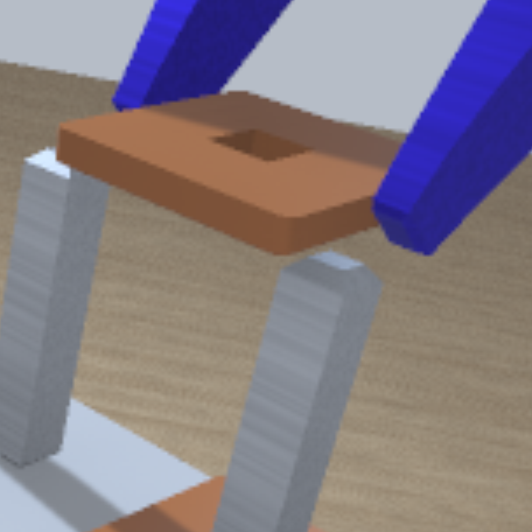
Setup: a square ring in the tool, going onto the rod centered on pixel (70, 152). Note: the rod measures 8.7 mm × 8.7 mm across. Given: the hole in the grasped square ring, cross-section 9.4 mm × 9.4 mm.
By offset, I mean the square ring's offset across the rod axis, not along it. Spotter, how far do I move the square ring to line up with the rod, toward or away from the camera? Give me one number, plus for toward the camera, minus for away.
-13.5 mm
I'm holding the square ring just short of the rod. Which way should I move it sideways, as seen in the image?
Left.
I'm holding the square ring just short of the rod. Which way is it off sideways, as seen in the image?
Right.
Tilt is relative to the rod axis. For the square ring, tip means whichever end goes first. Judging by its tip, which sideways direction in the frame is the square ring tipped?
Right
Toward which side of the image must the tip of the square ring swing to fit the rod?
Left
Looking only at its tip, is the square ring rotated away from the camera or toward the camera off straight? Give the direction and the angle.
Away from the camera, 3°
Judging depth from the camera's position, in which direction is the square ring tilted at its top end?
Toward the camera's position
